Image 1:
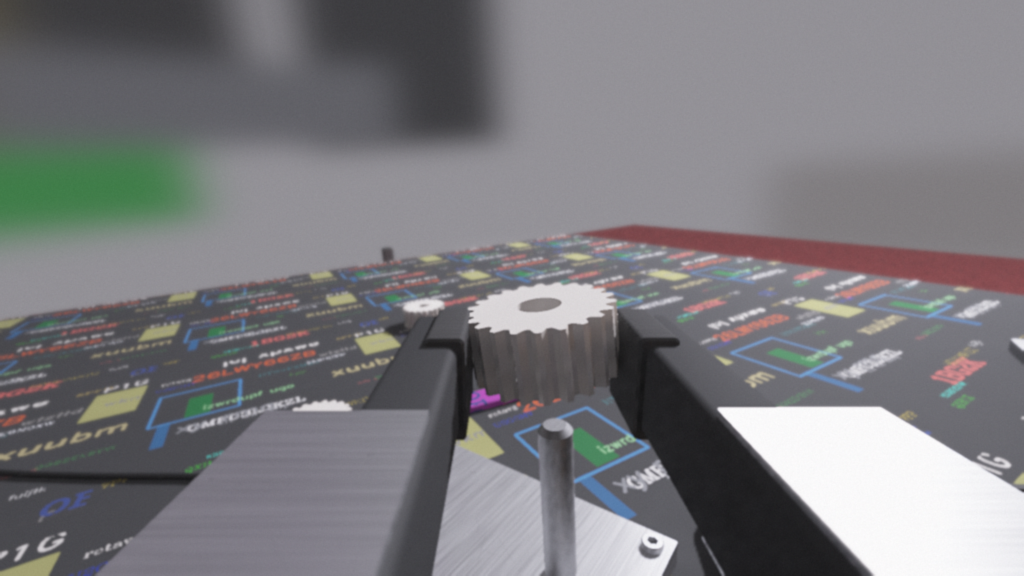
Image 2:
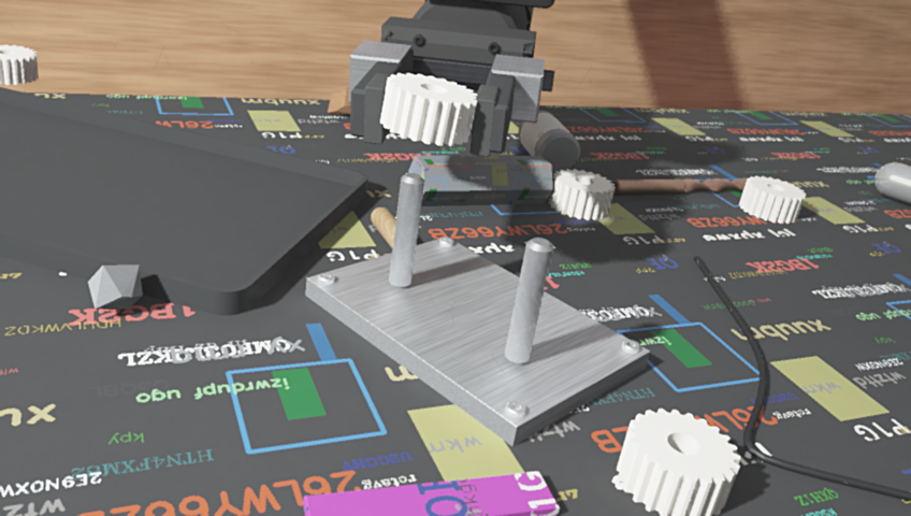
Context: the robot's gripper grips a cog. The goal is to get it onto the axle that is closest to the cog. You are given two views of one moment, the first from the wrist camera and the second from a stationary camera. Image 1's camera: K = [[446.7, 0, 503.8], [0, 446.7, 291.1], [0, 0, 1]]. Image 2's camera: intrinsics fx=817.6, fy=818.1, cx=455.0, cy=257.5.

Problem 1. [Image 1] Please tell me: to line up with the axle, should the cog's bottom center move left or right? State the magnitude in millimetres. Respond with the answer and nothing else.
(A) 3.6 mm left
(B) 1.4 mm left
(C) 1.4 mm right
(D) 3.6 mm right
C
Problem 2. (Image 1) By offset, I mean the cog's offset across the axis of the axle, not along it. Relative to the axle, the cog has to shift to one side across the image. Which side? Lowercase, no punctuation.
right
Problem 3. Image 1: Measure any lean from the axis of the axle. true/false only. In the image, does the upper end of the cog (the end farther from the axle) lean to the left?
true
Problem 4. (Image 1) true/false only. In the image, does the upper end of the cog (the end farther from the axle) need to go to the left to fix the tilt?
false
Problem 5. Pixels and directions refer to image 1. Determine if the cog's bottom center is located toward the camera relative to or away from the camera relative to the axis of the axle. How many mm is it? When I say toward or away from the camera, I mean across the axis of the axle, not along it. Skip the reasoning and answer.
Toward, 4.1 mm
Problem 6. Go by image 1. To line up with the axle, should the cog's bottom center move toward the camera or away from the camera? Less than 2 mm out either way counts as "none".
Away
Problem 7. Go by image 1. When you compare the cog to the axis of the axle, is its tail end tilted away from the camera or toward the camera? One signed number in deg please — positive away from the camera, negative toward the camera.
-2
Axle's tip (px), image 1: (554, 424)
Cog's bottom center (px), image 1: (546, 367)
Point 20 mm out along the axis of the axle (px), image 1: (551, 351)
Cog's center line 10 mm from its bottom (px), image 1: (541, 327)
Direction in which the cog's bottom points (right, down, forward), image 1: [0.13, 0.95, 0.27]
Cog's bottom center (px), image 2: (425, 128)
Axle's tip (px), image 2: (413, 175)
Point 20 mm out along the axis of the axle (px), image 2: (419, 124)
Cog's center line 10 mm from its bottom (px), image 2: (430, 102)
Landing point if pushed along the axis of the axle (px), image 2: (419, 173)
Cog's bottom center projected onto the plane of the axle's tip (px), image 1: (549, 433)
